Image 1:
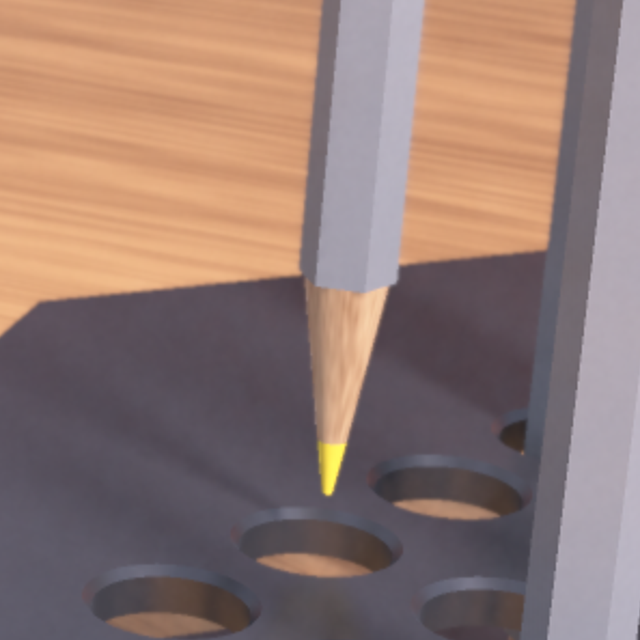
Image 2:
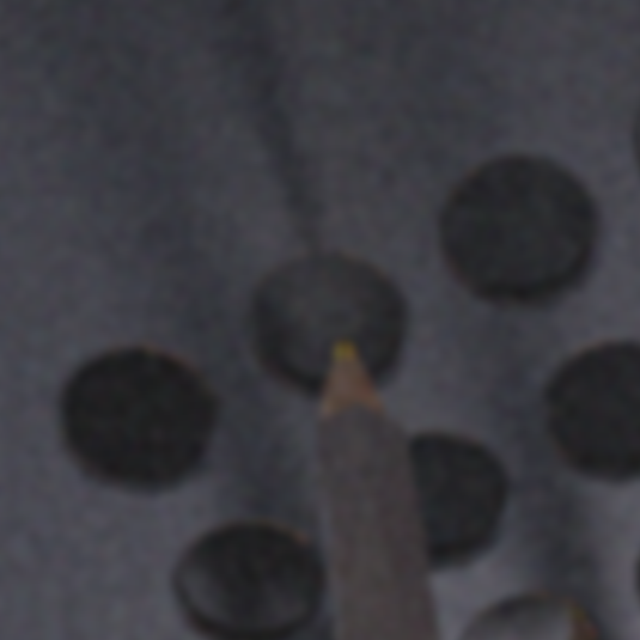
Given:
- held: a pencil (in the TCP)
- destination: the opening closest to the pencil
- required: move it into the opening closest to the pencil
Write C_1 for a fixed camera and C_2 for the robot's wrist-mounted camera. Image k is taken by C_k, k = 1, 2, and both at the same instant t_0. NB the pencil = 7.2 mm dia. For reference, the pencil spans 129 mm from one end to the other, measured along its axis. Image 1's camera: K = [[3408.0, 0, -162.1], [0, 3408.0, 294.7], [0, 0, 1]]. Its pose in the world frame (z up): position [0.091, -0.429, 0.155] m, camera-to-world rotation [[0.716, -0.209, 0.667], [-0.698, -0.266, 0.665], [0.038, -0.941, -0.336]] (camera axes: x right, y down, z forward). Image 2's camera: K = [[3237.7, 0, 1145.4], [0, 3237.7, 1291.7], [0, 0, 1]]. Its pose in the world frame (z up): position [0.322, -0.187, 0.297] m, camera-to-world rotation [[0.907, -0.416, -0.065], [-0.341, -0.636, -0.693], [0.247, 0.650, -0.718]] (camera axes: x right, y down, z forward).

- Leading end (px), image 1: (327, 492)
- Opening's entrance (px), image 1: (316, 541)
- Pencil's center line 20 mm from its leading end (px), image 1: (351, 235)
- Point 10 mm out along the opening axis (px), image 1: (328, 415)
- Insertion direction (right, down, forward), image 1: [-0.04, 0.94, 0.34]
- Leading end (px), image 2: (342, 343)
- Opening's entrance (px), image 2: (330, 327)
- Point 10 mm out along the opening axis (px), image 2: (339, 386)
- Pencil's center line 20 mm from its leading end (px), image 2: (361, 467)
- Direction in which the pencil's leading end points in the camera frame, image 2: [-0.25, -0.65, 0.72]
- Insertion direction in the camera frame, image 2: [-0.25, -0.65, 0.72]
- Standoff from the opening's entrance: 3.7 mm
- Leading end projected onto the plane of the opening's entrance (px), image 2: (339, 322)
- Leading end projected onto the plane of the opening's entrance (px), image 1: (322, 538)

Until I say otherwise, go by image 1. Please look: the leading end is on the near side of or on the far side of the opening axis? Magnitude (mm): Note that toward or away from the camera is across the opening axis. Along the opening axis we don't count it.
0.7 mm to the far side

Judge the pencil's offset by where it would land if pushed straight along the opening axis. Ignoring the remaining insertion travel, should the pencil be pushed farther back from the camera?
No.

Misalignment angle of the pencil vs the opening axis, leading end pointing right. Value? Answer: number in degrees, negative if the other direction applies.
0.0

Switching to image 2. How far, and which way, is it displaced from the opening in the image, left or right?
0.7 mm right
